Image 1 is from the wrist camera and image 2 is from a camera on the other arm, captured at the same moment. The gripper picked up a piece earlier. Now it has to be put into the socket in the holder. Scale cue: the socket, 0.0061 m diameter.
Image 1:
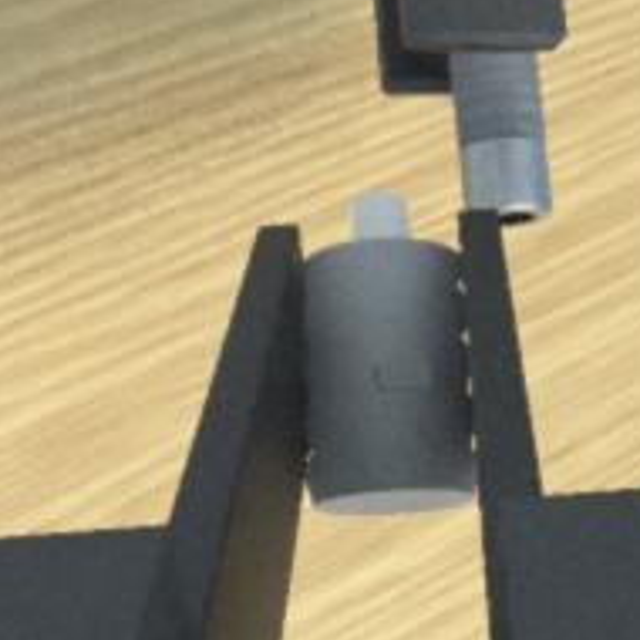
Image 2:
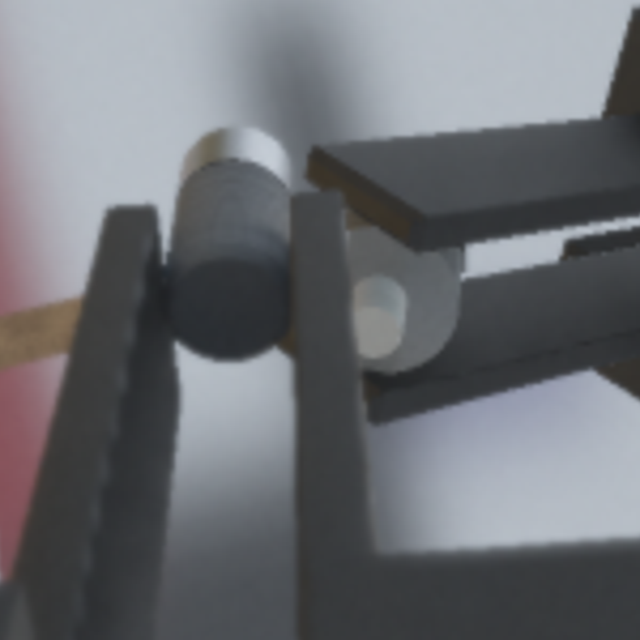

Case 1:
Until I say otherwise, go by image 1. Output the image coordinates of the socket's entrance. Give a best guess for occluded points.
[509, 219]

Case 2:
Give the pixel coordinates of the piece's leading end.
[378, 201]

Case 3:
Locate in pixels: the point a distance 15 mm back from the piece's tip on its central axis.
[386, 354]

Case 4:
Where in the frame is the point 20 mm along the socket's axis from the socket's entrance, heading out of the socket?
[527, 405]

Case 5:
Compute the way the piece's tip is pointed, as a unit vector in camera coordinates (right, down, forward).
[-0.07, -0.94, 0.33]

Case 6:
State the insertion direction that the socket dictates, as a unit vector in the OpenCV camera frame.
[-0.09, -0.98, 0.19]

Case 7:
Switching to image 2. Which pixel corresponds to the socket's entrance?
[236, 178]

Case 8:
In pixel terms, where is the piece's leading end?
[372, 332]

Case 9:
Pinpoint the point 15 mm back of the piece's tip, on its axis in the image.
[385, 266]

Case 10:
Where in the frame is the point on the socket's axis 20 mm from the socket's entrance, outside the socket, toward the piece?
[241, 99]

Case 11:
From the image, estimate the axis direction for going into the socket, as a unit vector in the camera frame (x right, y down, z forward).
[0.03, 0.46, -0.89]

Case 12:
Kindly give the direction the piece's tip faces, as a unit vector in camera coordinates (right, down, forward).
[-0.11, 0.42, -0.90]

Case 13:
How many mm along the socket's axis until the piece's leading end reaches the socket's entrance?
0.5 mm

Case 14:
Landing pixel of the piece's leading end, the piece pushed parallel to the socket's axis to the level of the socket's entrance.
[372, 335]

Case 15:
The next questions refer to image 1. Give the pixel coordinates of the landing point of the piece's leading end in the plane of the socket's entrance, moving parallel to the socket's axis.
[378, 196]

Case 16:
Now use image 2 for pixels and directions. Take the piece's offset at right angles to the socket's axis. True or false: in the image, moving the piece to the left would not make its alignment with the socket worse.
True

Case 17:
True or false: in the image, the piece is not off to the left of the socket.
True

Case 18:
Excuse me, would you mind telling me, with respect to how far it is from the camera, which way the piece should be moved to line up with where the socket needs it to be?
Nearer the camera

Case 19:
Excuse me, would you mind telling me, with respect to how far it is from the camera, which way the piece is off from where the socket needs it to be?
Too far from the camera

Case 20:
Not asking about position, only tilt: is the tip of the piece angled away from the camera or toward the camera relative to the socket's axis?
toward

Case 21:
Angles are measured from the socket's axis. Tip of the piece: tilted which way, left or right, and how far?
8.3° to the left

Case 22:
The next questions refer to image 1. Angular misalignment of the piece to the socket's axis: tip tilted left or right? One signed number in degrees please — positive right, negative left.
0.8
